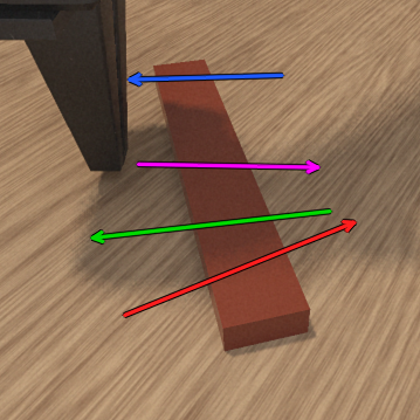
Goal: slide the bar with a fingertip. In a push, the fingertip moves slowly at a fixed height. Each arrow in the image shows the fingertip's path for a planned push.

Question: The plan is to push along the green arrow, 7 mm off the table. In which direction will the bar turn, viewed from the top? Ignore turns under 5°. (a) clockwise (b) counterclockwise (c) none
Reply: a
